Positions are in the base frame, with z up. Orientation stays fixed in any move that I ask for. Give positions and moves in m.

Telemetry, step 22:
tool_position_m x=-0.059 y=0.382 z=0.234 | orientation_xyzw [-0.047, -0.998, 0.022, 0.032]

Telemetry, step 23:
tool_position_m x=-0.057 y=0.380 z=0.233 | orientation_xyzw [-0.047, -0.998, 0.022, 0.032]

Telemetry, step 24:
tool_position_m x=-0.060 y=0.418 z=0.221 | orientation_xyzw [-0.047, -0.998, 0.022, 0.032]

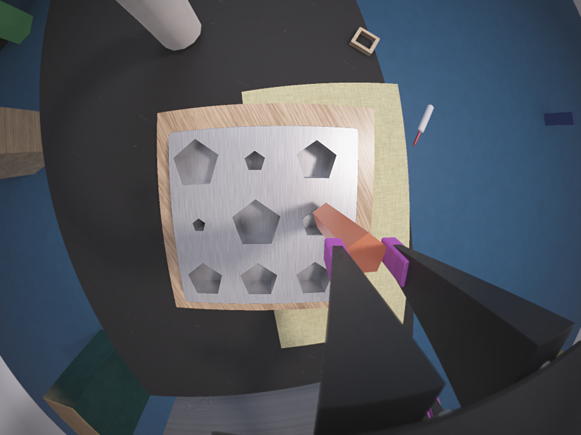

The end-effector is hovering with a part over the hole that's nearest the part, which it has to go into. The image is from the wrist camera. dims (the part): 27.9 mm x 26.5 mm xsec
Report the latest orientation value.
[-0.047, -0.998, 0.022, 0.032]
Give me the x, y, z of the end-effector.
x=-0.060 y=0.418 z=0.221
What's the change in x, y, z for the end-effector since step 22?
x=-0.001 y=0.036 z=-0.013
